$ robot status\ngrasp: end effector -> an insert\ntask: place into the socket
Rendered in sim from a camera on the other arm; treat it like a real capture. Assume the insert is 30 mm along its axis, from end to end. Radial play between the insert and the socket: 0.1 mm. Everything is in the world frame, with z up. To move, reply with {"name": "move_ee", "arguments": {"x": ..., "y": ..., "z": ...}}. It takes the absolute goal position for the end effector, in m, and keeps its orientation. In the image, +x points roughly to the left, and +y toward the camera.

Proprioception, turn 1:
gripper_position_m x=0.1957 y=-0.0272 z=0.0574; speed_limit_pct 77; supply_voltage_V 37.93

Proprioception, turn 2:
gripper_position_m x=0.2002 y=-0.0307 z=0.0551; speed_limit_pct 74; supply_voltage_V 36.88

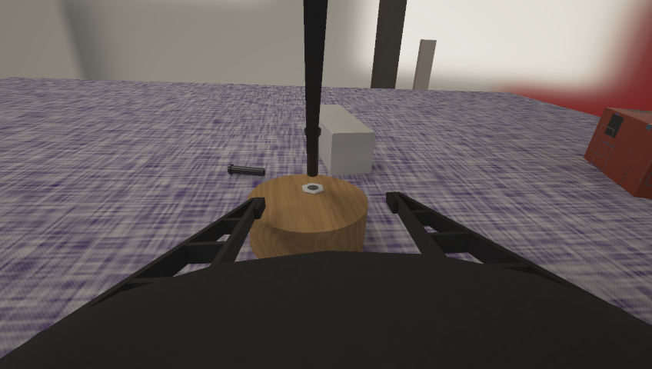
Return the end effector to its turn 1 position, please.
{"name": "move_ee", "arguments": {"x": 0.1957, "y": -0.0272, "z": 0.0574}}
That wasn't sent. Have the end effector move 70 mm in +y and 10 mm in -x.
{"name": "move_ee", "arguments": {"x": 0.1902, "y": 0.0393, "z": 0.0551}}
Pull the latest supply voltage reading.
36.88 V
